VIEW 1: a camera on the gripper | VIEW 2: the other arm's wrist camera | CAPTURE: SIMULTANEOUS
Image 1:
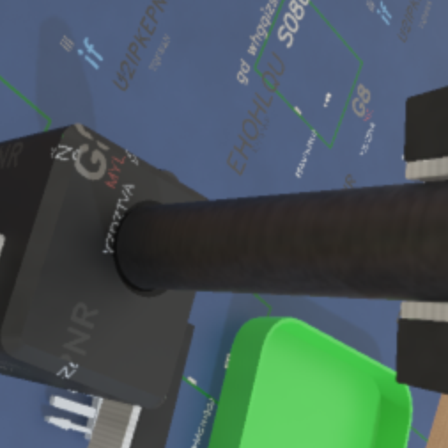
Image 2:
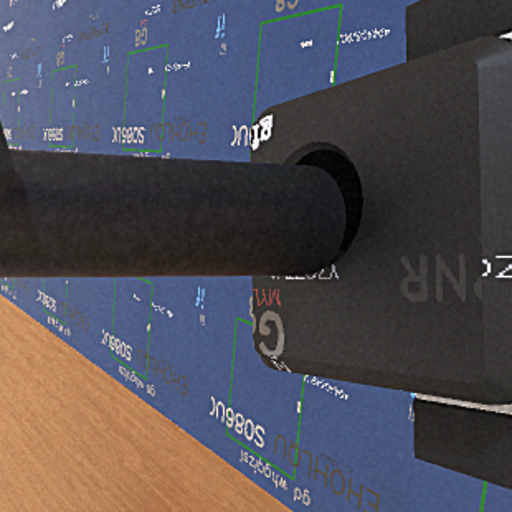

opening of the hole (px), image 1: (149, 248)
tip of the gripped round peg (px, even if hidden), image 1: (141, 247)
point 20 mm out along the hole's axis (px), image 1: (240, 247)
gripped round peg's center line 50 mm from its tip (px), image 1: (427, 241)
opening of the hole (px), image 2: (312, 206)
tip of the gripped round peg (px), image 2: (314, 221)
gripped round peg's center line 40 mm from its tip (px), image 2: (37, 214)
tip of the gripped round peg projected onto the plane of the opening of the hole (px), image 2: (315, 221)
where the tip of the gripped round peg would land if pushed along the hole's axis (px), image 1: (141, 247)

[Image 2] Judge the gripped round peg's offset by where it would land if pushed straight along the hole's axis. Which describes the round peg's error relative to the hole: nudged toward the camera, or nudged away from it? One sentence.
It's nudged toward the camera.

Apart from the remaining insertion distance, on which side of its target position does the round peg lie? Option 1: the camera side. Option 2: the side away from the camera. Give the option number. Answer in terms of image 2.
1

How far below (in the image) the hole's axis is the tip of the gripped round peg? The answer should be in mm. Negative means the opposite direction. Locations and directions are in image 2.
1.9

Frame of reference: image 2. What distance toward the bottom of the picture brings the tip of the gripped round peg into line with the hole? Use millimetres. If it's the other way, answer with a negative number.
-1.9
